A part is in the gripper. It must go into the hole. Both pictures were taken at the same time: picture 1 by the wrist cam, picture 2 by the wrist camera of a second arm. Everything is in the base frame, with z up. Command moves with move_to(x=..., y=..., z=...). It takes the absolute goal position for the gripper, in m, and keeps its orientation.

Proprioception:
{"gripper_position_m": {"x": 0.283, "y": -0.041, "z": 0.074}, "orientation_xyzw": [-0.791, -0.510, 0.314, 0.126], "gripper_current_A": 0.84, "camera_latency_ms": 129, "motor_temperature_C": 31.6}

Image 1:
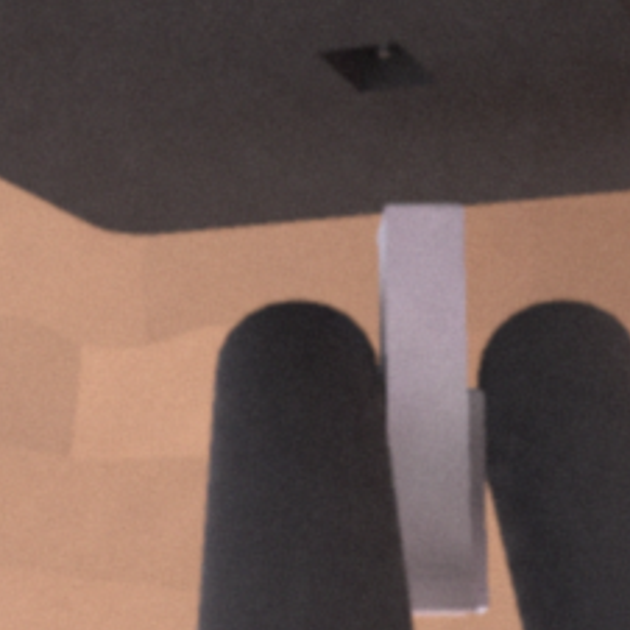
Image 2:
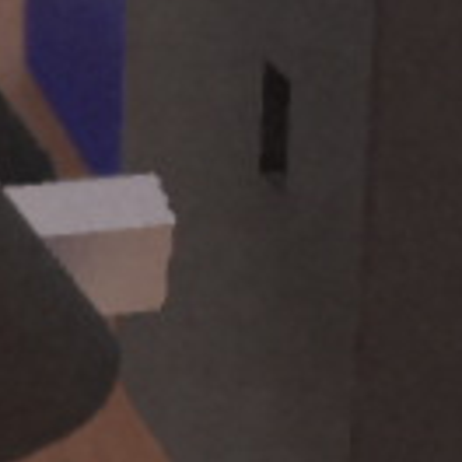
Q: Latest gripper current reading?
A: 0.84 A
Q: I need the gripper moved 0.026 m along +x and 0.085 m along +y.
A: move_to(x=0.309, y=0.044, z=0.074)
